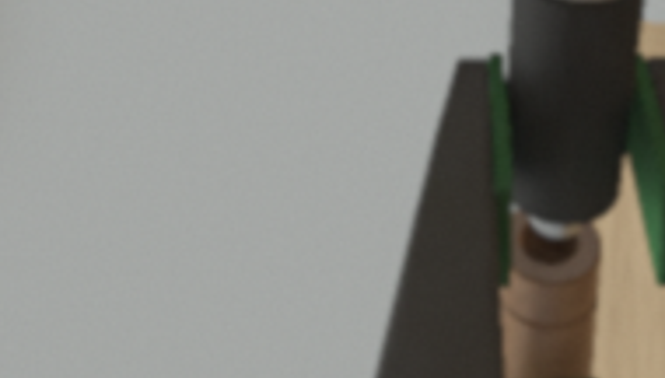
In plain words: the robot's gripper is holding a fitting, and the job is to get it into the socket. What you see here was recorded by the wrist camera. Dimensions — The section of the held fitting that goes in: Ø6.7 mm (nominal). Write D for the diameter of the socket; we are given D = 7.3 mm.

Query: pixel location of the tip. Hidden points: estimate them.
(556, 216)

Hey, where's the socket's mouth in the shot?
(549, 239)

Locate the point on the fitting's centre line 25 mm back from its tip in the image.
(573, 46)

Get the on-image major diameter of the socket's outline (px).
58 px

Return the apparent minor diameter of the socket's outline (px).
46 px

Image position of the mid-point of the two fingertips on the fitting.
(564, 95)

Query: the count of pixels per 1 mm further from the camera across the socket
6.3

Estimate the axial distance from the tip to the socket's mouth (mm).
9.1 mm

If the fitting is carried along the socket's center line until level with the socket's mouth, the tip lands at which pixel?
(553, 271)

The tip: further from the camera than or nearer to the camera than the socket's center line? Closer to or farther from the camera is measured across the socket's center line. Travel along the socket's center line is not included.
nearer

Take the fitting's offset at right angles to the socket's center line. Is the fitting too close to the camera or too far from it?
Too close

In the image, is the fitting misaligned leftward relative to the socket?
No

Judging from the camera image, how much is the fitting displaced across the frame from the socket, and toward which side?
0.7 mm toward the right

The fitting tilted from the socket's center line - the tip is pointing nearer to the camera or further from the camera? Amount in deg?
0°

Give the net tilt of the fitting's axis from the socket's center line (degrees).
2°
